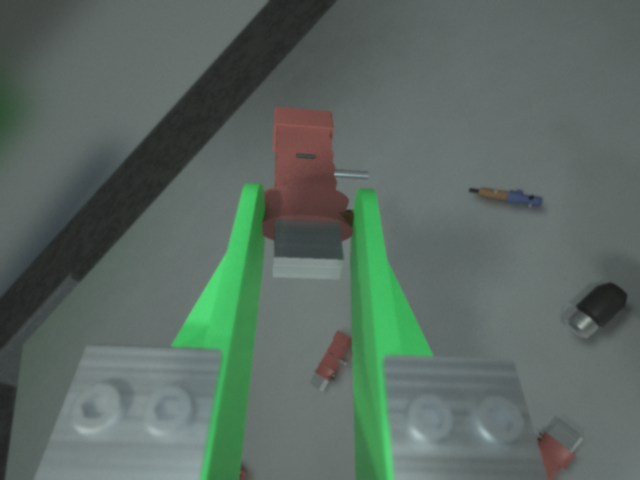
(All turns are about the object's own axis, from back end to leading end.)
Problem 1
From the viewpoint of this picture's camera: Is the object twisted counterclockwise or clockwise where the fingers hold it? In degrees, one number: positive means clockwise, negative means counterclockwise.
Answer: 4
